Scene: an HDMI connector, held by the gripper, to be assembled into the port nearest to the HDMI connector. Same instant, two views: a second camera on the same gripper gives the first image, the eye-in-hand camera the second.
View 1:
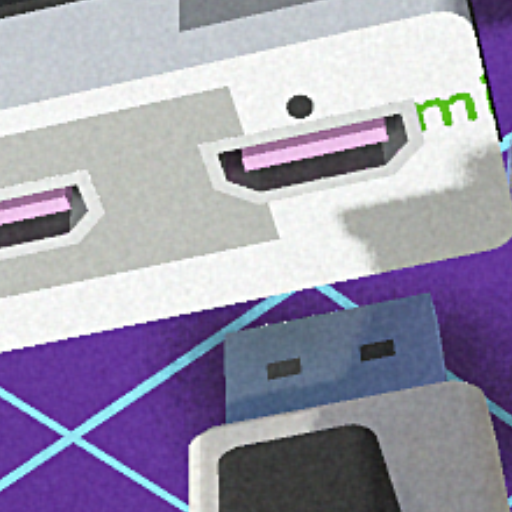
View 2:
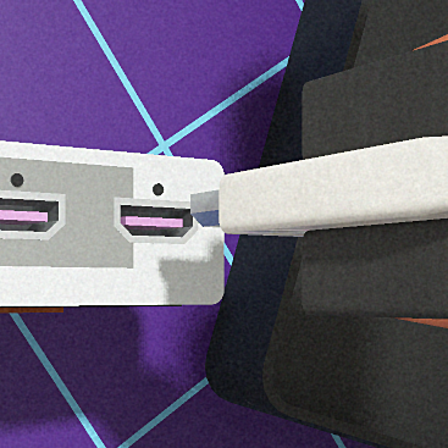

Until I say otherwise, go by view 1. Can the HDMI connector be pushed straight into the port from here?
Yes. It's lined up and straight, so push it straight in.
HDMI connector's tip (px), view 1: (333, 333)
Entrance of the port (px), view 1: (315, 156)
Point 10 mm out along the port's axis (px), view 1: (325, 248)
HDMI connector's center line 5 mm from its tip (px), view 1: (339, 391)
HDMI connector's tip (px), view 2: (228, 212)
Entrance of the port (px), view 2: (157, 221)
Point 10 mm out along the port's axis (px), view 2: (194, 216)
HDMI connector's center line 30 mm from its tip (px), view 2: (397, 191)
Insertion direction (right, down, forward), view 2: [-0.47, 0.00, 0.88]
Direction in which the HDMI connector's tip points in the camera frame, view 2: [-0.46, 0.00, 0.89]
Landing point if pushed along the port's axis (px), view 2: (157, 221)
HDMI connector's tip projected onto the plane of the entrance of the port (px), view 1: (315, 156)
